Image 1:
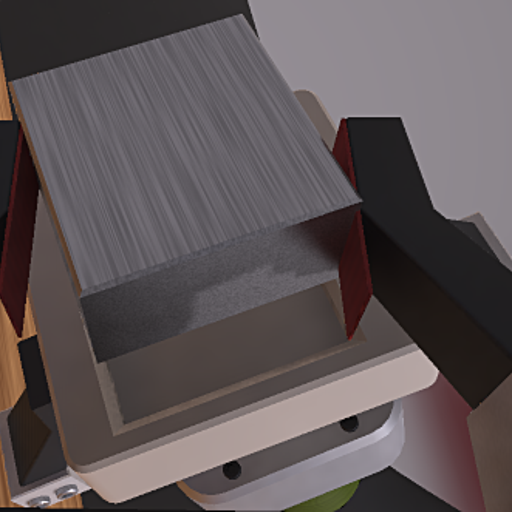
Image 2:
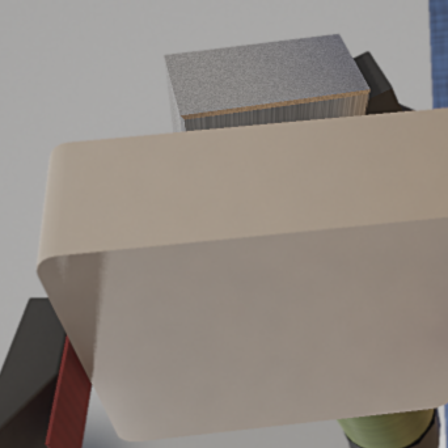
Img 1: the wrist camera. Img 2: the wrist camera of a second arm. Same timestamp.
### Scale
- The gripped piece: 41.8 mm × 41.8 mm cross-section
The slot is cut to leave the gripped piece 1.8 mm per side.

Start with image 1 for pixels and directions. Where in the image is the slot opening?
(196, 274)
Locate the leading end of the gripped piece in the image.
(175, 217)
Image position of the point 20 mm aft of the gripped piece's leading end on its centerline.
(172, 148)
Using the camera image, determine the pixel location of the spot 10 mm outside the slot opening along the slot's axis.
(189, 251)
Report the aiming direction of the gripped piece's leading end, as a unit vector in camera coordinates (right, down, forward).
[0.06, 0.61, 0.79]
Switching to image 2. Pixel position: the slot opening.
(286, 255)
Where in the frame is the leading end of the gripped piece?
(275, 178)
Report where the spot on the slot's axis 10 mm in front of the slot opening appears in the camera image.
(280, 221)
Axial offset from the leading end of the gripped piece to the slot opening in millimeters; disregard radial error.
24.7 mm
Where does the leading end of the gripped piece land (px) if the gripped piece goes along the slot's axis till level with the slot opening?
(288, 257)
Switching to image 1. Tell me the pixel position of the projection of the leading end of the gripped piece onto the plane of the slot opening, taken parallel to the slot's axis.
(195, 279)
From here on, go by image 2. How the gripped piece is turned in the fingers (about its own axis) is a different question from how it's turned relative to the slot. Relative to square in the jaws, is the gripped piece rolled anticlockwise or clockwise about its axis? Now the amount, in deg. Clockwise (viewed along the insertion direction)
anticlockwise, 21°
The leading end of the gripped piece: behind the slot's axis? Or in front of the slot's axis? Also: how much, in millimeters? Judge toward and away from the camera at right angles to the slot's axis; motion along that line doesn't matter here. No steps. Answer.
behind, 1.0 mm
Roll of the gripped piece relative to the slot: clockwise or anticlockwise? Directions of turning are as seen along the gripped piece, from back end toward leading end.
anticlockwise
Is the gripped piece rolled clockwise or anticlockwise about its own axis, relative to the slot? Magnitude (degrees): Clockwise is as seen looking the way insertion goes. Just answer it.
anticlockwise, 3°
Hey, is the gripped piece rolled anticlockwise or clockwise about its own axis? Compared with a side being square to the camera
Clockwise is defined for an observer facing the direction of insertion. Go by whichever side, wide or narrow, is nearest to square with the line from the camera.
anticlockwise
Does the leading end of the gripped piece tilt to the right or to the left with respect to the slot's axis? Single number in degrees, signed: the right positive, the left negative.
+8
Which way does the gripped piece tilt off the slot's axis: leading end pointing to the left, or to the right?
right
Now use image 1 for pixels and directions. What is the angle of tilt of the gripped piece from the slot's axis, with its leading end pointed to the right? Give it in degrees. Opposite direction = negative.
-8
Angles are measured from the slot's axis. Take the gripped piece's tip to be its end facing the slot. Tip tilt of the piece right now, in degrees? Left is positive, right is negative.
+8°
